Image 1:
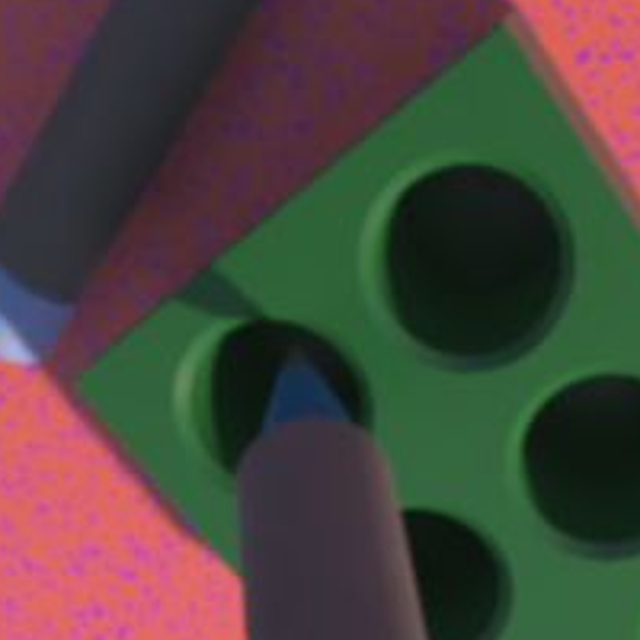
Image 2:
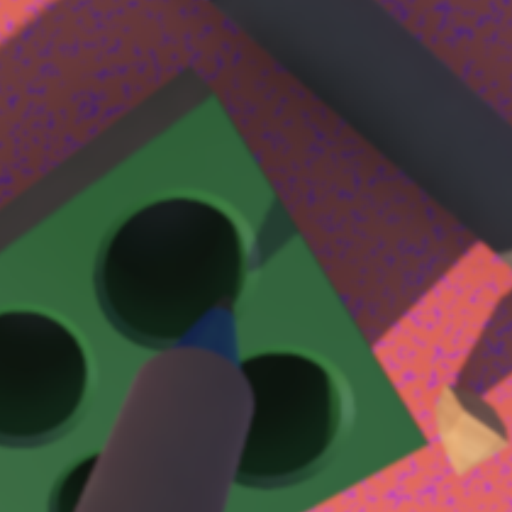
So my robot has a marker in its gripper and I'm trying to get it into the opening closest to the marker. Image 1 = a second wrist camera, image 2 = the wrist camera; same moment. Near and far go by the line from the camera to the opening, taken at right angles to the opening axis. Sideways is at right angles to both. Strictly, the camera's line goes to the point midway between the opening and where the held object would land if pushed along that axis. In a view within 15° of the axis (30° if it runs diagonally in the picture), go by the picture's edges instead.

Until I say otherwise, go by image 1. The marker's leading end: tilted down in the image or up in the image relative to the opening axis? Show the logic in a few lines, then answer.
Leading end at [295, 352]
50 mm back along its center line: [327, 587]
If it were straight, that would be at [209, 480]
The difference has a component of 112.7 px down in the image
At about 9.26 px/mm, that's 112.7 / 9.26 = 12.2 mm
Its tail end leans asin(12.2 / 50) = 14° that way, so its leading end points up in the image
Final answer: Up
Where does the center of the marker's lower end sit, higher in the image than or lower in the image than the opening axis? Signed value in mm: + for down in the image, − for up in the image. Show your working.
Leading end at [295, 352], opening at [273, 411]
Gap along the axis ≈ 2.3 mm
Pushed straight in, it lands at [298, 347]
Its miss has a component of 64.7 px up in the image
Scale that way ≈ 7.46 px/mm
Offset = 64.7 / 7.46 = 8.7 mm
Final answer: -8.7
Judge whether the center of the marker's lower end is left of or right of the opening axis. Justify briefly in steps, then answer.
Leading end at [295, 352], opening at [273, 411]
Gap along the axis ≈ 2.3 mm
Pushed straight in, it lands at [298, 347]
Its miss has a component of 27.4 px right
Scale that way ≈ 7.42 px/mm
Offset = 27.4 / 7.42 = 3.7 mm
Final answer: Right
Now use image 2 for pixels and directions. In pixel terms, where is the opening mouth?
[175, 273]
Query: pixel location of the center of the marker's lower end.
[227, 300]
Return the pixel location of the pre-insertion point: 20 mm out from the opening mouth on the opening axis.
[184, 307]
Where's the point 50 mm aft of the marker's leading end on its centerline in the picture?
[163, 477]
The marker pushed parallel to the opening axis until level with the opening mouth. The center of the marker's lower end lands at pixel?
[225, 296]
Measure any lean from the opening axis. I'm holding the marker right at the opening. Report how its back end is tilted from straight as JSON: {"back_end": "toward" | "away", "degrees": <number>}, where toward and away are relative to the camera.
{"back_end": "away", "degrees": 6}
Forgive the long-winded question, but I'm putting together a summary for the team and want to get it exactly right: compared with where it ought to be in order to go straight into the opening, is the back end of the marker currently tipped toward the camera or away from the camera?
Away
